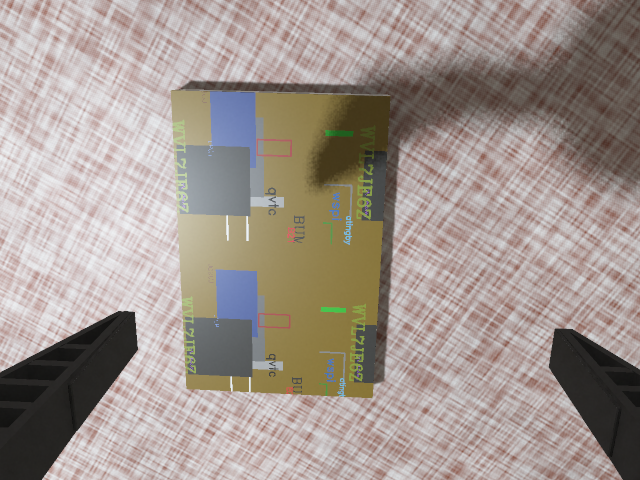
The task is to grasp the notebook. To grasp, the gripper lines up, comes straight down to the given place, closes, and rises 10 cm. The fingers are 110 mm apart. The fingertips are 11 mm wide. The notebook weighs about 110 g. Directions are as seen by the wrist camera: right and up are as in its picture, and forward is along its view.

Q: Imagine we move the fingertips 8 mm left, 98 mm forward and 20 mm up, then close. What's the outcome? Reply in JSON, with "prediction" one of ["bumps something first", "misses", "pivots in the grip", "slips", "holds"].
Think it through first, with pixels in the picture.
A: Open fingertips: [191, 249] and [441, 258]
Their height above the table: 7 mm
Way in: a finger hits the notebook at [187, 240].
Answer: {"prediction": "bumps something first"}
